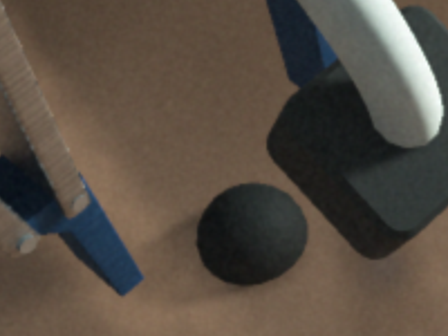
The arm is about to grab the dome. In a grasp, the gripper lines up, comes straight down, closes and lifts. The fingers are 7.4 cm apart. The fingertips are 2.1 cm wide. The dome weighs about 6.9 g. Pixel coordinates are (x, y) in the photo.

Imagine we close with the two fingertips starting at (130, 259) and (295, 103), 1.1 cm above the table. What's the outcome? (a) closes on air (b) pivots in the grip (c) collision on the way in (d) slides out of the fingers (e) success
d
